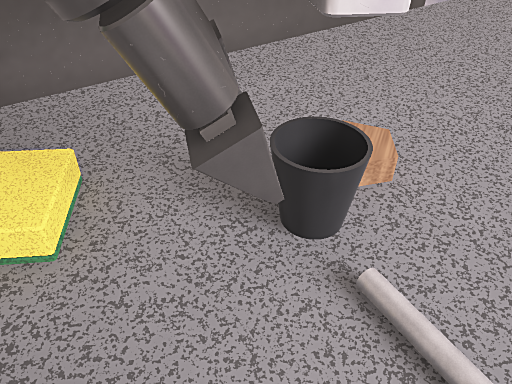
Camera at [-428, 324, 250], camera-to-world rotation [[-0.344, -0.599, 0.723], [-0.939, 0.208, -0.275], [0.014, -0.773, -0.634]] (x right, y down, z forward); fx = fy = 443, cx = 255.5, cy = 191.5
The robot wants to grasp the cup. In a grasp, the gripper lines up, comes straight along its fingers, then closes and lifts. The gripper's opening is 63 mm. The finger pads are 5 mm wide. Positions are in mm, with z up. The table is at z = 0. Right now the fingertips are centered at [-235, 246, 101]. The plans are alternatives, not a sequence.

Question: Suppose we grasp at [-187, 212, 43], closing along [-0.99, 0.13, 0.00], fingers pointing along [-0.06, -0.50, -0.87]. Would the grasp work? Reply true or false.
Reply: false

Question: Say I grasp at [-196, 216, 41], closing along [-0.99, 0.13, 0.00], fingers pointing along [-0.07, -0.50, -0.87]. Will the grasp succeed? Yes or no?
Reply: No
